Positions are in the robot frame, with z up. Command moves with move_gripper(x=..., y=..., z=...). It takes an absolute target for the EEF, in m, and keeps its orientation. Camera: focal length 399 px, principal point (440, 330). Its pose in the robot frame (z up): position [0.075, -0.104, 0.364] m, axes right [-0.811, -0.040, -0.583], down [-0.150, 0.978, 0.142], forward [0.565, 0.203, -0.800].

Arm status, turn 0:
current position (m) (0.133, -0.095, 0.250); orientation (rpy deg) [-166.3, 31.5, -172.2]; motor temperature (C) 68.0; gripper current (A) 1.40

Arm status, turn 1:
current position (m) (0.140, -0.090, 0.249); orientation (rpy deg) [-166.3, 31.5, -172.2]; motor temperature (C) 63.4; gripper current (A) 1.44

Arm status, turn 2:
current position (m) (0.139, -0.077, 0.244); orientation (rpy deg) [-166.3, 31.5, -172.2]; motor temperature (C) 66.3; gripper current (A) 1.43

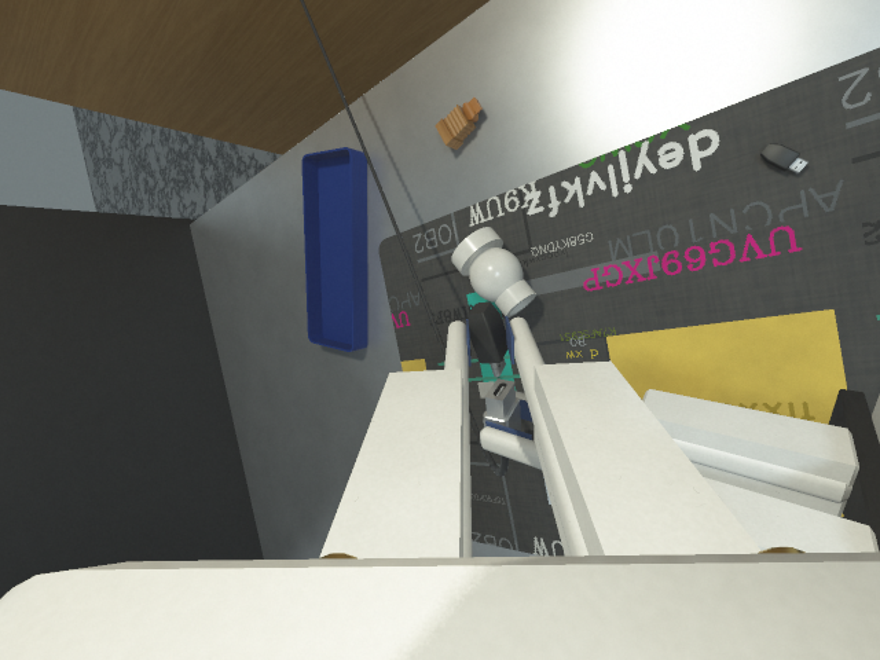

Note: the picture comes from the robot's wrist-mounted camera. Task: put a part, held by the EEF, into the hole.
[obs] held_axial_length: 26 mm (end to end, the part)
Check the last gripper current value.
1.43 A
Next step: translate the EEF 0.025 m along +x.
move_gripper(x=0.164, y=-0.077, z=0.244)
